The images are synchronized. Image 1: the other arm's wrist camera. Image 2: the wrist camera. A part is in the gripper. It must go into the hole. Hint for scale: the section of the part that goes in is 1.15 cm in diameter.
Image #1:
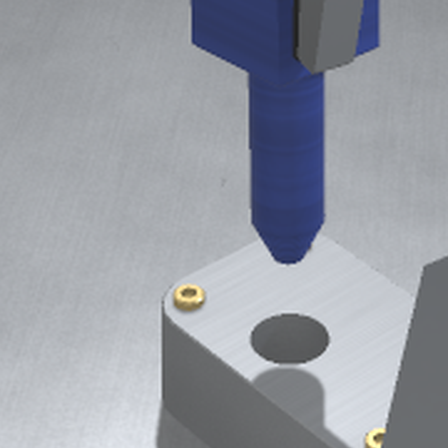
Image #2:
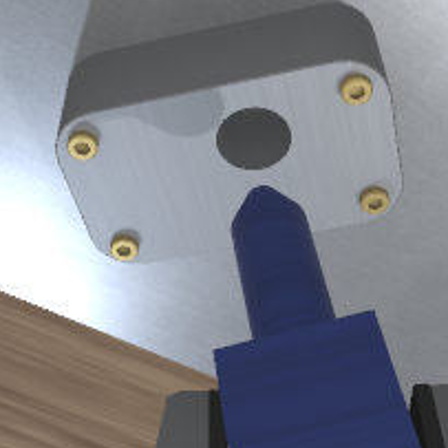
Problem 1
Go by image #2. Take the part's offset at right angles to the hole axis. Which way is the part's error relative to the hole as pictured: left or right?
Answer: Right
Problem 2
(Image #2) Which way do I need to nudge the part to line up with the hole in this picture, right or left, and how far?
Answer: Left, 1 mm
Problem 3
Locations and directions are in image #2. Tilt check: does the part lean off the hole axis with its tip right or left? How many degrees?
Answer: Left, 6°
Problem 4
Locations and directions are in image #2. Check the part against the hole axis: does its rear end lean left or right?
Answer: Right
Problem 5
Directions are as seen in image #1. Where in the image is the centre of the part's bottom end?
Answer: (288, 256)
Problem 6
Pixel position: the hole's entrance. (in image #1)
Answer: (289, 338)
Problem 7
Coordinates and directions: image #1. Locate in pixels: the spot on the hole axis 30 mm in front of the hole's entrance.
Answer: (295, 185)
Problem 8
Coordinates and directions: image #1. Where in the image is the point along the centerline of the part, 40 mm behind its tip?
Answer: (285, 25)
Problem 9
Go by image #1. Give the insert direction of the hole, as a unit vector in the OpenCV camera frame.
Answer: [-0.10, 0.88, 0.47]
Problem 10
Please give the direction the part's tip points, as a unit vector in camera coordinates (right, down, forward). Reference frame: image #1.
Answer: [-0.05, 0.92, 0.39]
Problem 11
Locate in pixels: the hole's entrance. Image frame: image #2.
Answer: (253, 139)
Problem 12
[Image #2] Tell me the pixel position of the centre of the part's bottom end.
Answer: (261, 197)
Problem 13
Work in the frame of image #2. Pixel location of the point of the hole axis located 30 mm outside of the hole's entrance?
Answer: (262, 259)
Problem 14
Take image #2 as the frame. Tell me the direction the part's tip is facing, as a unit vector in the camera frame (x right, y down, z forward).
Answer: [-0.13, -0.66, 0.74]
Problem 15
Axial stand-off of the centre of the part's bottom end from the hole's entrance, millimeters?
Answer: 16 mm
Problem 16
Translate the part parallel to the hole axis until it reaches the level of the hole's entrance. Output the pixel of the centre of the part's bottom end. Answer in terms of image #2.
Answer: (257, 137)
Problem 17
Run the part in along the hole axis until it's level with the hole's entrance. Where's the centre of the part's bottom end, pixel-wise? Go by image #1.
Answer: (285, 337)
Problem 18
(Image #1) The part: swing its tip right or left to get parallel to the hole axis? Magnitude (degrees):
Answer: Left, 2°
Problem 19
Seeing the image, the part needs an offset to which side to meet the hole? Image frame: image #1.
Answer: The right
